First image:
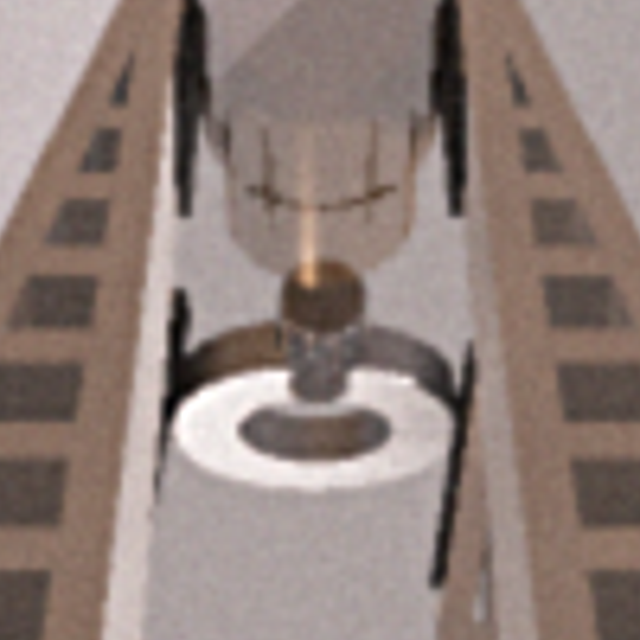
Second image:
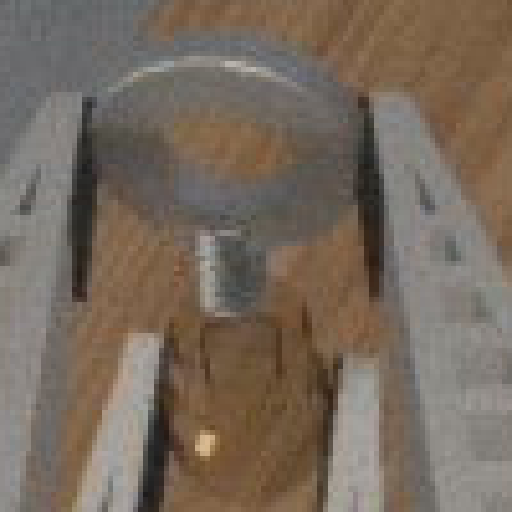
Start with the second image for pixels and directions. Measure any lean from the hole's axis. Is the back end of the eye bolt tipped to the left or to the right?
right
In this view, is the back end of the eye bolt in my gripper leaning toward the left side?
No
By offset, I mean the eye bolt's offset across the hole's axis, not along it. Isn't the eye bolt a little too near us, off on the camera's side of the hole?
Yes
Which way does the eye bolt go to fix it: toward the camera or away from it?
Away from the camera, 1.4 mm.
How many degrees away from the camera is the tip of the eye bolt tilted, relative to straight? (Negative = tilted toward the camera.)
-6.3°
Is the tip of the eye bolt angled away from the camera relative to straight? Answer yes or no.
no
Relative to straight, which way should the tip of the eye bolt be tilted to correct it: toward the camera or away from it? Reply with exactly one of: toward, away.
away
